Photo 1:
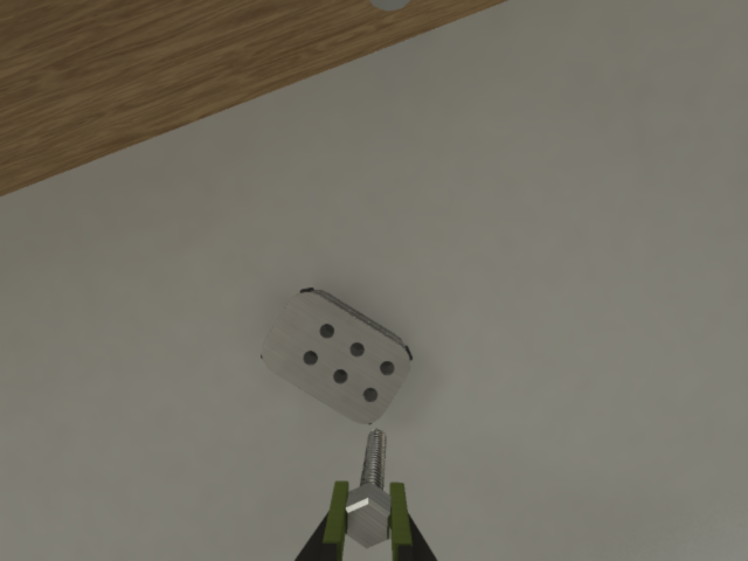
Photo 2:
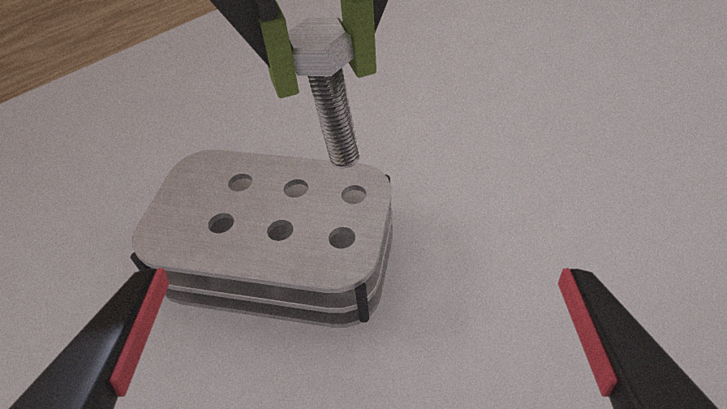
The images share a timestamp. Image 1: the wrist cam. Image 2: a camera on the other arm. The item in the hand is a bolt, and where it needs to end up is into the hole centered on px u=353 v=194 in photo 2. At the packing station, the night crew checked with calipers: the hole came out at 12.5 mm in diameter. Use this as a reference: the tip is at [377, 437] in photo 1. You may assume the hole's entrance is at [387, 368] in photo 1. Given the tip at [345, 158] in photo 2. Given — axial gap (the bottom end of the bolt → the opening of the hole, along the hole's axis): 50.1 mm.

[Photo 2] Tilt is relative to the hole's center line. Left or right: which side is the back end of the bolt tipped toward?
Left
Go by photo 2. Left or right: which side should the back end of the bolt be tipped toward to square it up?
Right
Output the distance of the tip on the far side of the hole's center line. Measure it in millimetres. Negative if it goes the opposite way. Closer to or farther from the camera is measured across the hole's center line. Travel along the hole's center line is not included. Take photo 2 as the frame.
-26.1
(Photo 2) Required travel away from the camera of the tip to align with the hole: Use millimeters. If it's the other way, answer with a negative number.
26.1
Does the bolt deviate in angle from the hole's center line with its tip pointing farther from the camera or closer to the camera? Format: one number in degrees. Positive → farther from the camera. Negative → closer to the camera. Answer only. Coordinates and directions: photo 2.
1
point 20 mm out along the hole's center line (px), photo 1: [388, 378]
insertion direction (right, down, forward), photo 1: [0.01, -0.02, 1.00]
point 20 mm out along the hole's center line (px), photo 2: [350, 165]
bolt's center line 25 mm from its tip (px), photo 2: [333, 107]
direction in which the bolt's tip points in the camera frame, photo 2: [0.14, 0.63, 0.77]
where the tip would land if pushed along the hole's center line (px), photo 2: [354, 236]
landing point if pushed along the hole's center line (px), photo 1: [377, 397]
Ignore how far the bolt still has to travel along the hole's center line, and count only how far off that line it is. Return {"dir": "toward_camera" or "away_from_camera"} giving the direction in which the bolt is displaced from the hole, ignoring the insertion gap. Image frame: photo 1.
{"dir": "away_from_camera"}
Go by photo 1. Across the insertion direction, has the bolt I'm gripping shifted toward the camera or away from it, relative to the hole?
It has shifted away from the camera.
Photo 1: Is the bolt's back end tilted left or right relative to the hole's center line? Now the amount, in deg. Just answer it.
5° left
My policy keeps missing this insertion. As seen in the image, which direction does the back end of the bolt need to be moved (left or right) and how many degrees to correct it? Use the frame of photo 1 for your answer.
Right, 5 degrees
